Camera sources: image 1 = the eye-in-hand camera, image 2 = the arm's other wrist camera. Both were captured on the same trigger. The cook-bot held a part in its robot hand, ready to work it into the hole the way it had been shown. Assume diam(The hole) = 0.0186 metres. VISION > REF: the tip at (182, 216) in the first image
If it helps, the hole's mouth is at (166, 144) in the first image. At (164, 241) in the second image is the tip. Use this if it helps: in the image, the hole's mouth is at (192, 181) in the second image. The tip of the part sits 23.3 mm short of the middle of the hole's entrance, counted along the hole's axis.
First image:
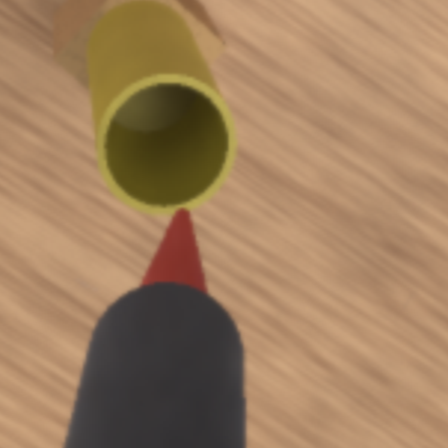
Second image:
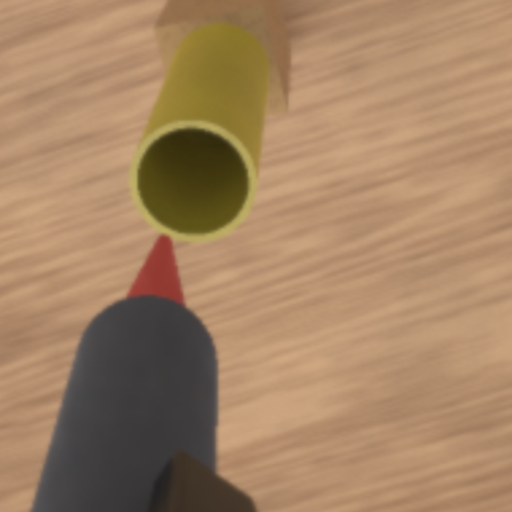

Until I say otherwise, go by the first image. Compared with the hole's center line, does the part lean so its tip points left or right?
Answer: Right
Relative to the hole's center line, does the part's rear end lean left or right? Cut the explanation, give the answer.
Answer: Left
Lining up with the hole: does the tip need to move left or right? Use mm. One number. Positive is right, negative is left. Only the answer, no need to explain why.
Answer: 1
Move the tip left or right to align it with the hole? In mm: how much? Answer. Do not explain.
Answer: 1 mm right
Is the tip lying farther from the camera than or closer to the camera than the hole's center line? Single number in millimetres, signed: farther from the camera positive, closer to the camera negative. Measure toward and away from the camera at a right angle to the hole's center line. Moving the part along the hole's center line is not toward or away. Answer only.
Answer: 2
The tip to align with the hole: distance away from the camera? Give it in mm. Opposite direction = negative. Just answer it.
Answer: -2
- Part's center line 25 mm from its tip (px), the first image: (172, 301)
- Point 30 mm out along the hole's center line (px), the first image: (188, 219)
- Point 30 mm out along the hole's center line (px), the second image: (169, 272)
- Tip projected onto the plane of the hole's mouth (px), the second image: (182, 174)
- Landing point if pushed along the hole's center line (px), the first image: (166, 158)
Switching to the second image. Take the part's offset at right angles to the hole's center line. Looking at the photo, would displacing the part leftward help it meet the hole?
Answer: No
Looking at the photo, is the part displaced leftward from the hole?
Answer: Yes
